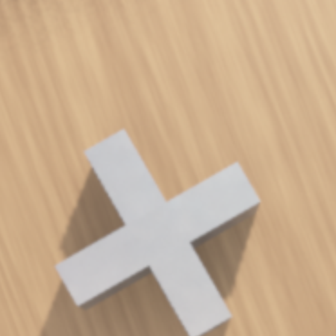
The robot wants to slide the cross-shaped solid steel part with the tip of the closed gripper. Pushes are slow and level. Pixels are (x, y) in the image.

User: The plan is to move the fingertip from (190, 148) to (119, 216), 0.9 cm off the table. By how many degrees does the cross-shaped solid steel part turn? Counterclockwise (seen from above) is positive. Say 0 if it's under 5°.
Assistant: 28
